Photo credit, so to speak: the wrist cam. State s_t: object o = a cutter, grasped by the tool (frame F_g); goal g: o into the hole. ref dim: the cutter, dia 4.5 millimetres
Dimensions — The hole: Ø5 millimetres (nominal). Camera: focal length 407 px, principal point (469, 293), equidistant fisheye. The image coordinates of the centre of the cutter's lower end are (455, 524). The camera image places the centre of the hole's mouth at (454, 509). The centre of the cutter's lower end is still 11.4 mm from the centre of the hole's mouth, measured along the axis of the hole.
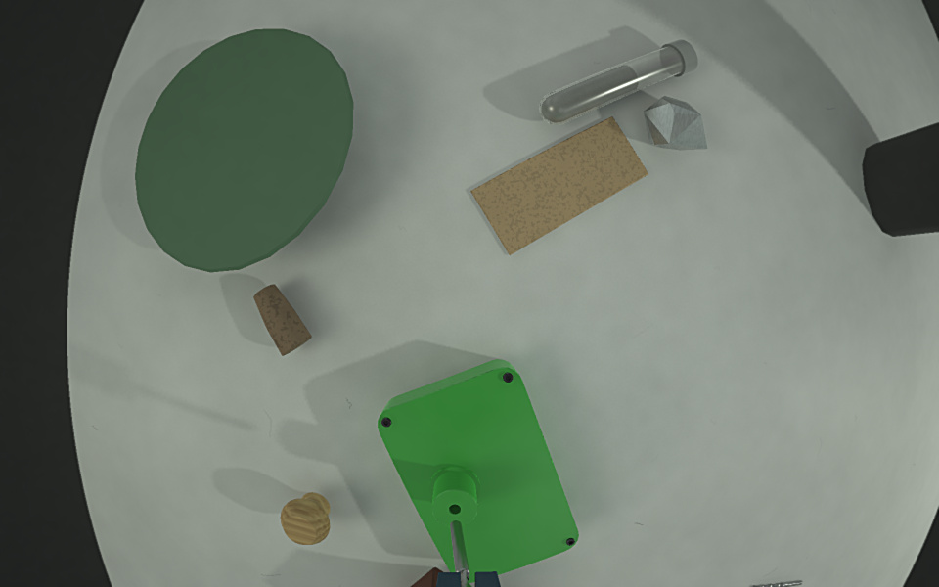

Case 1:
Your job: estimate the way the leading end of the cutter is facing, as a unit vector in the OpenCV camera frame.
[-0.10, -0.01, 0.99]
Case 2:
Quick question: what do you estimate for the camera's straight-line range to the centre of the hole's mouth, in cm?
17.5 cm
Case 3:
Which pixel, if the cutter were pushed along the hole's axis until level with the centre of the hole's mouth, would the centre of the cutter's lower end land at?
(455, 510)
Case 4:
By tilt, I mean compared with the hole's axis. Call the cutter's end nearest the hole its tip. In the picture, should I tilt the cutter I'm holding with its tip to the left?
No
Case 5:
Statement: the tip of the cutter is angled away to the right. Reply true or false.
false
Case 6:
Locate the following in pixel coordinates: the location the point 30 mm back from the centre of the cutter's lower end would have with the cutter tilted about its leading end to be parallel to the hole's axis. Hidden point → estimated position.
(455, 571)
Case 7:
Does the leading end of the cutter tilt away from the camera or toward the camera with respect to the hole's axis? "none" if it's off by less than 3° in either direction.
none
